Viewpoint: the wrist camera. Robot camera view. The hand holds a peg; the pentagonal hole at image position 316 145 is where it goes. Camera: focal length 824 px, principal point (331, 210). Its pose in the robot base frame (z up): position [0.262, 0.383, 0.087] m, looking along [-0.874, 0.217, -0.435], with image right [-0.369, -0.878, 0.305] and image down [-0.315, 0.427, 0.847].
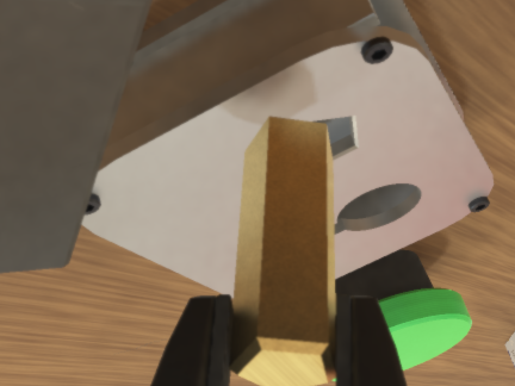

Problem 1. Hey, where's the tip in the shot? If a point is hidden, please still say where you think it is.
(291, 142)

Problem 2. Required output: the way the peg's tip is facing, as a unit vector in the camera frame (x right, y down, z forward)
[-0.01, -0.78, 0.63]

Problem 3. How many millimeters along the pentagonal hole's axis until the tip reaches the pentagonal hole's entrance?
6.0 mm

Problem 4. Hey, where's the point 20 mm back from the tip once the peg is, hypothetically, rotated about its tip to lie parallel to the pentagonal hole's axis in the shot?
(334, 262)

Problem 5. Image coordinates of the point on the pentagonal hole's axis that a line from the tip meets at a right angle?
(327, 175)

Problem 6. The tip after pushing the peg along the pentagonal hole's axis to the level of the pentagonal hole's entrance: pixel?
(280, 109)

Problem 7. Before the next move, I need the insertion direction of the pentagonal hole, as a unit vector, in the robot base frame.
[0.00, 0.00, -1.00]

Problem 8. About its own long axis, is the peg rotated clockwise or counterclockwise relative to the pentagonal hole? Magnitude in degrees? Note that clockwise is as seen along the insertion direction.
0 deg

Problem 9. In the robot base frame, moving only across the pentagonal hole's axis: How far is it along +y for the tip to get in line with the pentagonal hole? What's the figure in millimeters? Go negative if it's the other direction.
0.0

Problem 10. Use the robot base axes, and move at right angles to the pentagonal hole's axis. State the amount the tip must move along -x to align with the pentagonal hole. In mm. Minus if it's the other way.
13.8

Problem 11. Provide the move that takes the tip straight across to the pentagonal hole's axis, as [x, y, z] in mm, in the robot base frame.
[-13.8, 0.0, 0.0]

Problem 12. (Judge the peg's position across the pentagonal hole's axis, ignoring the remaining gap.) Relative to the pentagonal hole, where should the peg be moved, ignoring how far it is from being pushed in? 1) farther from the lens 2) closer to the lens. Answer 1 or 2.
1

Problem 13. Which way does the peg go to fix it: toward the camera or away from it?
Away from the camera, 13.4 mm.

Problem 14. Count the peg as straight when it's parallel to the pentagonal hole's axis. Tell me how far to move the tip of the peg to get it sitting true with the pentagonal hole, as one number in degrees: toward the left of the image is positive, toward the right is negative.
15°

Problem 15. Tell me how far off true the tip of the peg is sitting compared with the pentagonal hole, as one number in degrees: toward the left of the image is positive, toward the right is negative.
-15°

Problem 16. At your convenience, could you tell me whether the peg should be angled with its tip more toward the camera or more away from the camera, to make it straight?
Toward

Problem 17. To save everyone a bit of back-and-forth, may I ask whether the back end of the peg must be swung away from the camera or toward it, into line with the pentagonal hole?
Away

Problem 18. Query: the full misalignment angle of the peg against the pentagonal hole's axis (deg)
21
